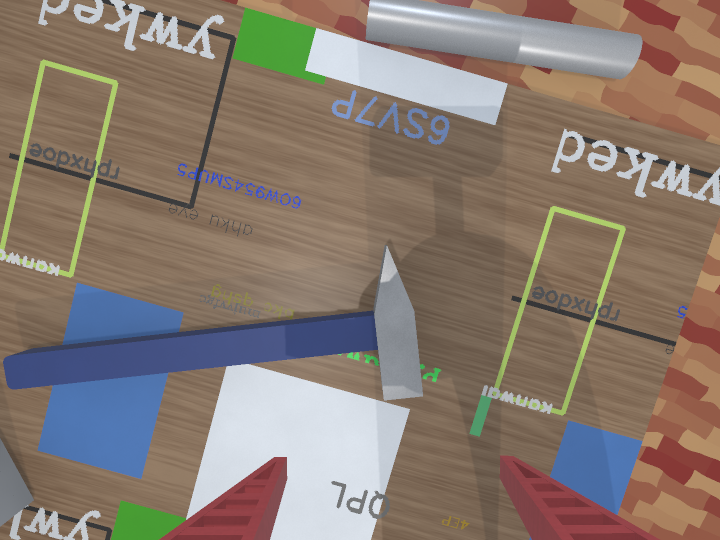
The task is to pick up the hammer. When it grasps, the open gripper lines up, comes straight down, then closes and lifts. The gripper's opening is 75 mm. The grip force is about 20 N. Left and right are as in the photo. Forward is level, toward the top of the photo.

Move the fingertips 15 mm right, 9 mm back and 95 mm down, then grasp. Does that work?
Yes.
